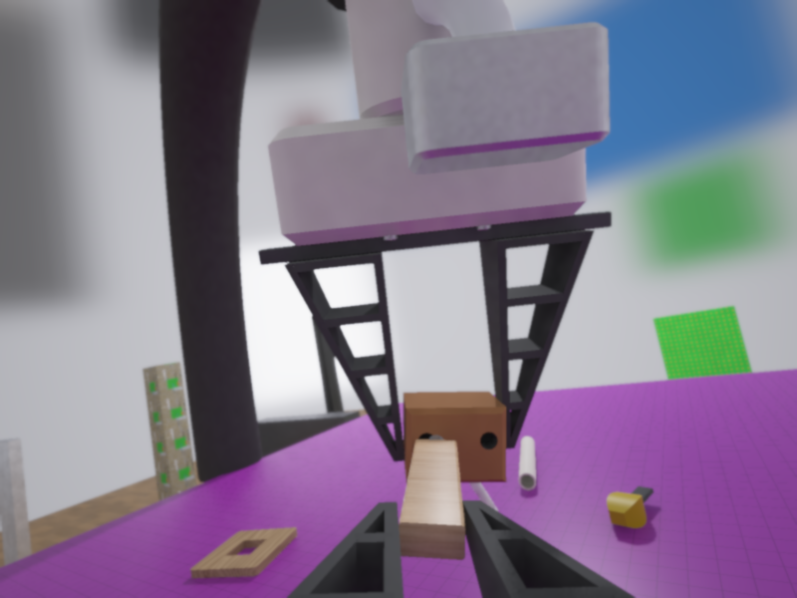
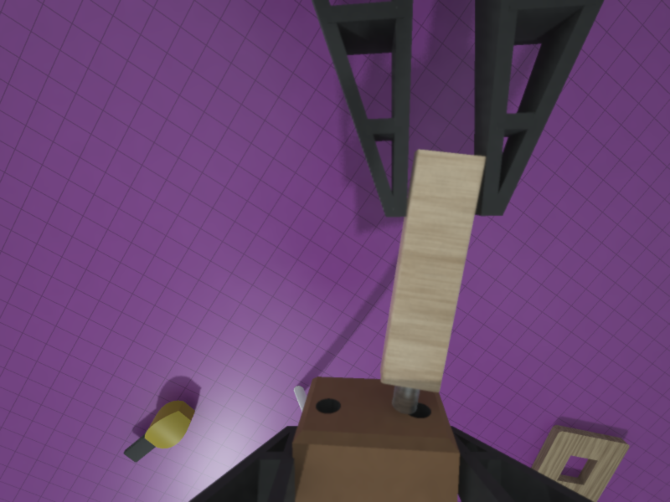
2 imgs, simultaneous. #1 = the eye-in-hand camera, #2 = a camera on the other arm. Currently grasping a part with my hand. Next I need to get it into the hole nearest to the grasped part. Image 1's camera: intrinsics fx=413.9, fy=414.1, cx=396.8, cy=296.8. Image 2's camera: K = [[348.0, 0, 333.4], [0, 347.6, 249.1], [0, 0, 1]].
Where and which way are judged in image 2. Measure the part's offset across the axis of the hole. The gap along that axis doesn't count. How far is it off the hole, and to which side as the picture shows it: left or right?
3.7 mm to the left
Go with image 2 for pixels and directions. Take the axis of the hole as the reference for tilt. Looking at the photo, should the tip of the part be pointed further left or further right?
It should be pointed further right.
